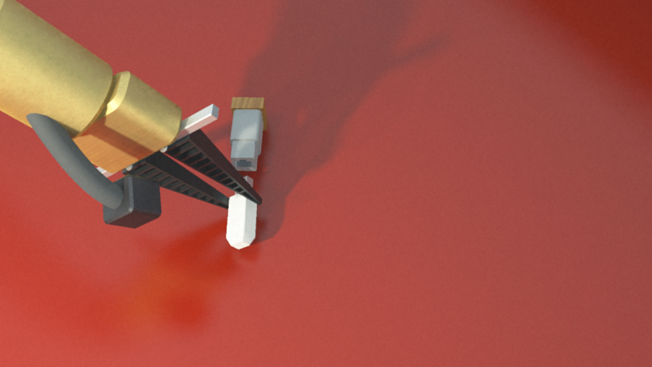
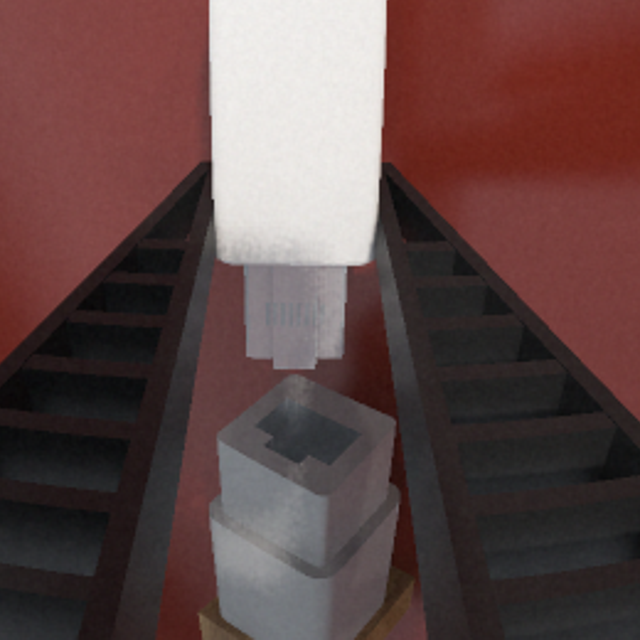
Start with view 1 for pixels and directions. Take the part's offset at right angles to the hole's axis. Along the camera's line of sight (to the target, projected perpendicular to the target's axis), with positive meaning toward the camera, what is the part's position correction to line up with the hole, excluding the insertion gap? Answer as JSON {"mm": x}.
{"mm": -0.6}

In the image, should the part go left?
Yes

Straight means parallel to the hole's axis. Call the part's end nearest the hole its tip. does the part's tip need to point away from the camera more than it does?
yes

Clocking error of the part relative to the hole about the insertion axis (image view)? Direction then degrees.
CCW 36.5 deg

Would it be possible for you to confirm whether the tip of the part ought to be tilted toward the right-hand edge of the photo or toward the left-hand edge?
It ought to be tilted toward the right-hand edge.
